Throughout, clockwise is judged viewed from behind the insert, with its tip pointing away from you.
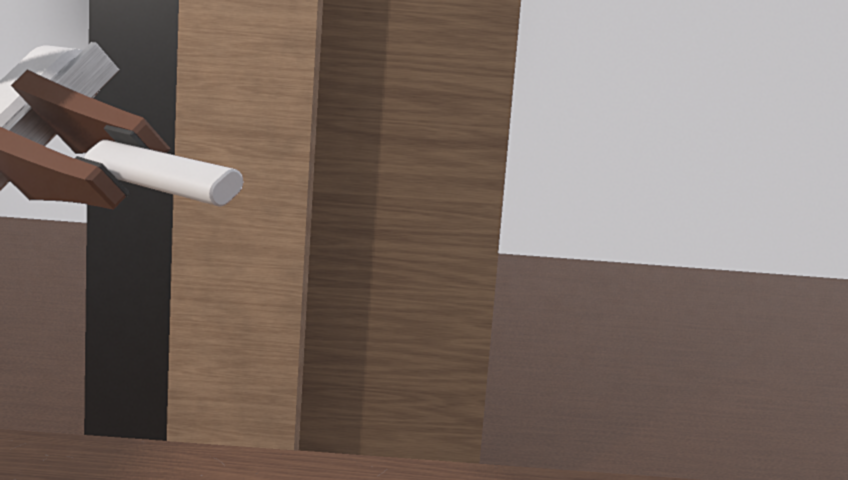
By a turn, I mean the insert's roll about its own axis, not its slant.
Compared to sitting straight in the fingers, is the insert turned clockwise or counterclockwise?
counterclockwise
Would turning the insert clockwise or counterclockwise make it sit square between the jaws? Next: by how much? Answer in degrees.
8° clockwise
